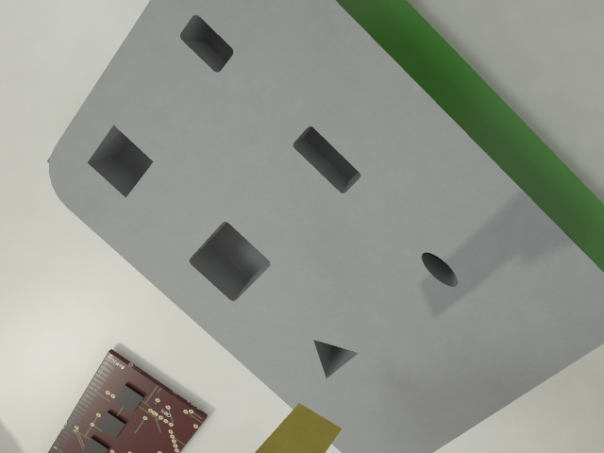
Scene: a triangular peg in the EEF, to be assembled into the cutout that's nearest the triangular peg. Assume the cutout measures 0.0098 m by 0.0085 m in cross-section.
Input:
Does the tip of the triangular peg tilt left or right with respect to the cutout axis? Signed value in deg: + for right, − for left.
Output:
18
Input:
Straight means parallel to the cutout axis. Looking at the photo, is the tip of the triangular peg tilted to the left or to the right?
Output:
To the right.
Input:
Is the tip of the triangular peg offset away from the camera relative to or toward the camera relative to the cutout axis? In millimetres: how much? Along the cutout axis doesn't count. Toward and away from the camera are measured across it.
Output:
away, 0.3 mm
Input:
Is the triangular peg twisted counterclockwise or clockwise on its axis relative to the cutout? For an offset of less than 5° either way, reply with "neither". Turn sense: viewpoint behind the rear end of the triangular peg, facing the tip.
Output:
neither
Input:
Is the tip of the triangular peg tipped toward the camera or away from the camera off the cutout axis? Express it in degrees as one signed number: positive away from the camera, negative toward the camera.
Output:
0
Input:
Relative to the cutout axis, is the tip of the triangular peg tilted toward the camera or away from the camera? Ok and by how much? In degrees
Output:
0°
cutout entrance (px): (332, 357)
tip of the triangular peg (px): (316, 426)
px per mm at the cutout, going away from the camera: 4.0
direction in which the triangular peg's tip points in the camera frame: [0.48, -0.24, 0.84]
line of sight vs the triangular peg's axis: 45°
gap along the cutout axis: 20.7 mm
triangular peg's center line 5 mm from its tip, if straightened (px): (312, 447)
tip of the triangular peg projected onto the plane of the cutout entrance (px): (331, 358)
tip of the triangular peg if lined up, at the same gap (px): (318, 425)
